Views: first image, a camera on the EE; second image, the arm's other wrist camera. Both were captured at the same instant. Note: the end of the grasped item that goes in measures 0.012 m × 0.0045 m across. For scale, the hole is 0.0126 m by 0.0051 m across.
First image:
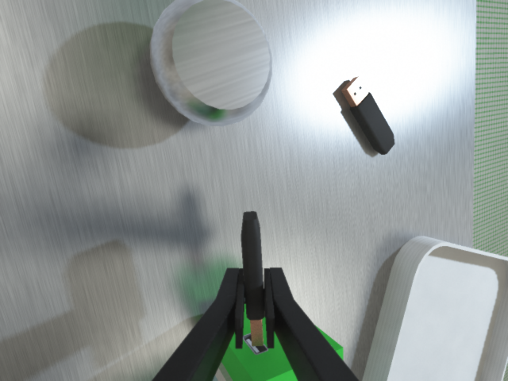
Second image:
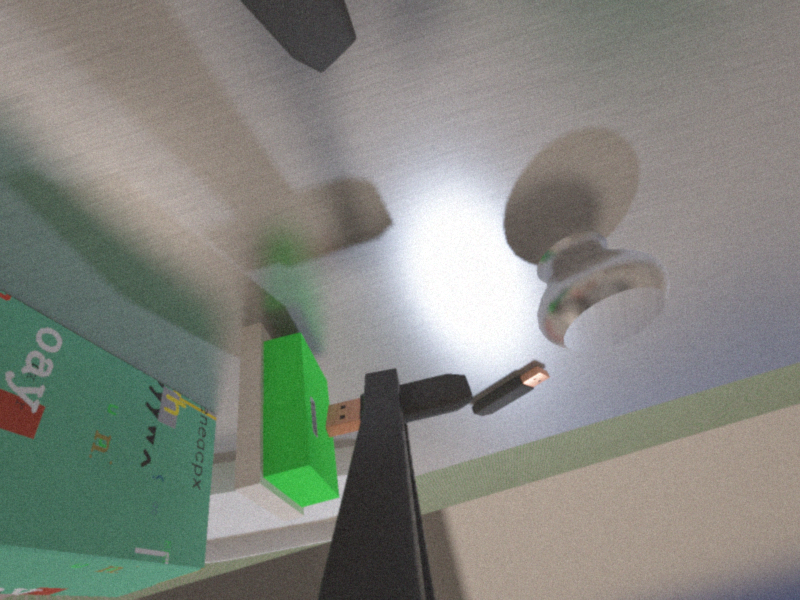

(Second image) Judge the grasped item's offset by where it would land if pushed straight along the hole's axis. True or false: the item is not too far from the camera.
True
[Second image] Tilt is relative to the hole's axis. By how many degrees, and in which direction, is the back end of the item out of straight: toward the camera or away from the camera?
3°, toward the camera
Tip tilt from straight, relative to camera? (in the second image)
3° away from the camera.
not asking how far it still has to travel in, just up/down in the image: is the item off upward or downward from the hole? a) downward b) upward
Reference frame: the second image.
a
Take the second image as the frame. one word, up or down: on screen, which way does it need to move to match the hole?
up
